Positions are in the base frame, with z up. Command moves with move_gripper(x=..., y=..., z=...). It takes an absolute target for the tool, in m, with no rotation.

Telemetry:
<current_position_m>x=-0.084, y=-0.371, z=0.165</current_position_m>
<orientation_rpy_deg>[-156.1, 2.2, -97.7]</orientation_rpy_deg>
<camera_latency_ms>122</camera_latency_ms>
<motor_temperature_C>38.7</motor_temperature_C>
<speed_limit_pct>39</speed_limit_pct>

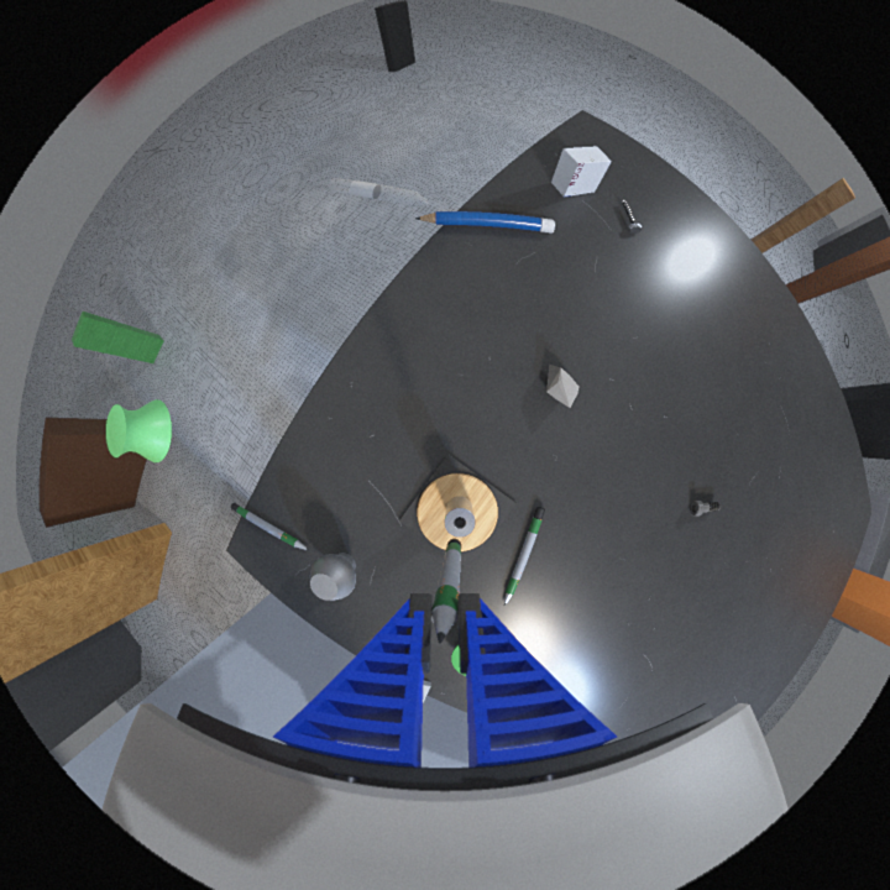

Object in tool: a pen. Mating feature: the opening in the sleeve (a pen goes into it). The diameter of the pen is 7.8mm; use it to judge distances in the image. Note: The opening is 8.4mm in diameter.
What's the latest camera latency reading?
122 ms

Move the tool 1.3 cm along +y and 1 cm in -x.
move_gripper(x=-0.094, y=-0.358, z=0.165)
